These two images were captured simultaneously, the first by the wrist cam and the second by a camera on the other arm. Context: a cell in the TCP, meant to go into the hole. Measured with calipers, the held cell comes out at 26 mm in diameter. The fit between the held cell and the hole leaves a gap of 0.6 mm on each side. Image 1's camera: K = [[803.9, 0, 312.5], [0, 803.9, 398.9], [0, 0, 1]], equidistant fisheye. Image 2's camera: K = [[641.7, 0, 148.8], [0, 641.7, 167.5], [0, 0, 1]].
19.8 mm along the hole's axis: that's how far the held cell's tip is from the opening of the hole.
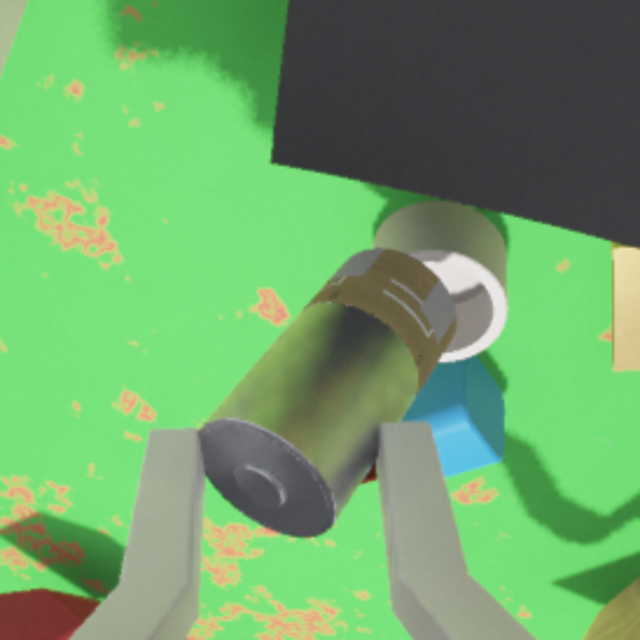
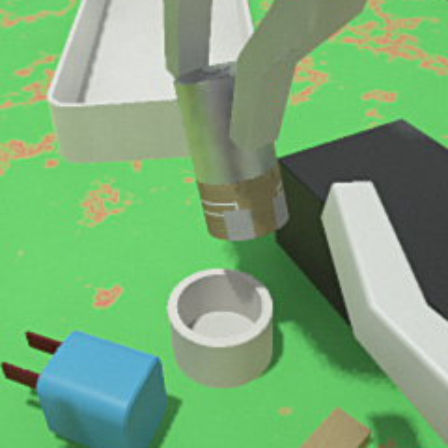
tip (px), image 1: (395, 304)
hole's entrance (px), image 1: (434, 310)
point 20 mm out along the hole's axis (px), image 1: (427, 371)
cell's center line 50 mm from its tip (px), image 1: (262, 482)
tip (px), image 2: (247, 223)
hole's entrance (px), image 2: (219, 304)
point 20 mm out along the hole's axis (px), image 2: (216, 257)
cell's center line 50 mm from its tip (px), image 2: (215, 70)
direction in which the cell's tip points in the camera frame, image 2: [0.24, 0.93, 0.28]
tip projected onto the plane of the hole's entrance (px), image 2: (248, 268)
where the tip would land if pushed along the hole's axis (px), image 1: (404, 245)
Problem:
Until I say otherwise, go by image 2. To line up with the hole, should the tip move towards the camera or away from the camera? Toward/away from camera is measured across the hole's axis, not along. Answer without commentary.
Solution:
towards
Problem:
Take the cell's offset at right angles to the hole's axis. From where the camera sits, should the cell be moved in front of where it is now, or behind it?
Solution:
in front
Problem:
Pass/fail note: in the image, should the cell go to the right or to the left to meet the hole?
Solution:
To the left
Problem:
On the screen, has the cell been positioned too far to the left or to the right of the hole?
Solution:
It has been positioned too far to the right.
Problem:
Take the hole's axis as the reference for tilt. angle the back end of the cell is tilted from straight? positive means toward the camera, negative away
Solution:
-16.5°
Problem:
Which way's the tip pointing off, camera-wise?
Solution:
Toward the camera.
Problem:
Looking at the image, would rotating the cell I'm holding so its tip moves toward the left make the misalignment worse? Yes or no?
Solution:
No
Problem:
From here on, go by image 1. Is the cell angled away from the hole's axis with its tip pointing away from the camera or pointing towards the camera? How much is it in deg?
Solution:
away, 0.9°
